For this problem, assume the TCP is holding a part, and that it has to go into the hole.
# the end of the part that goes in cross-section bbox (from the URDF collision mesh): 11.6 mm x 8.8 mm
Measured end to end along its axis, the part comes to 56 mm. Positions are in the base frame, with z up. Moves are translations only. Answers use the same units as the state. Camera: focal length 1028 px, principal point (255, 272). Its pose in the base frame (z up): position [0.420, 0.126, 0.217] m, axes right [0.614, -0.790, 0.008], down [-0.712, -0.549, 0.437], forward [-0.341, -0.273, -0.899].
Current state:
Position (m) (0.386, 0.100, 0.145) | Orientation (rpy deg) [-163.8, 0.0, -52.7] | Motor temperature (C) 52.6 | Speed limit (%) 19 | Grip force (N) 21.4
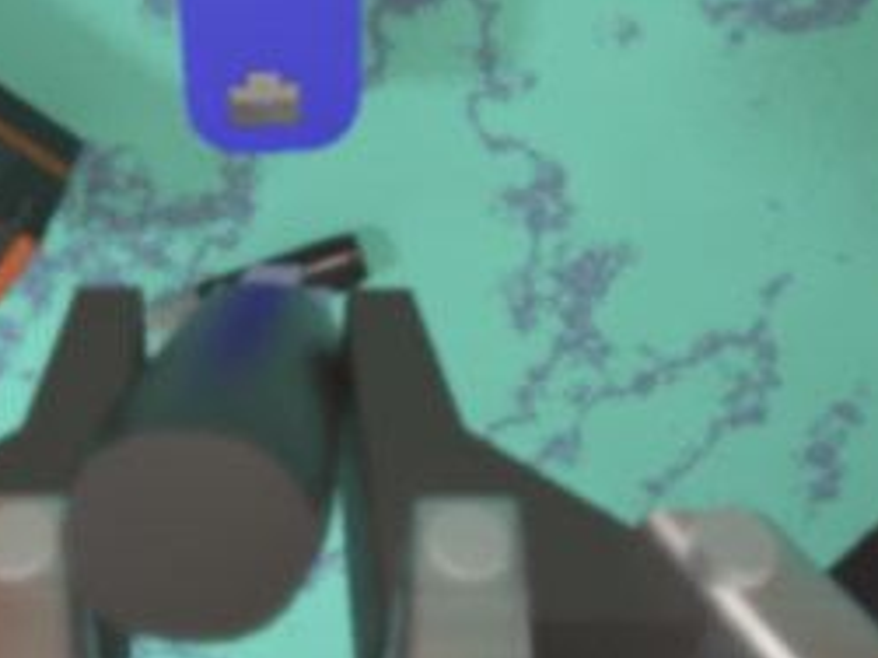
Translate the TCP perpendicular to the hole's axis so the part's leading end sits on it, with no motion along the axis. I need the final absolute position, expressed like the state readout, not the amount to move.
(0.384, 0.098, 0.145)
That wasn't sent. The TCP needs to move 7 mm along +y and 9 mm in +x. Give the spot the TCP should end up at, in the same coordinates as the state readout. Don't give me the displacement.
(0.395, 0.107, 0.145)
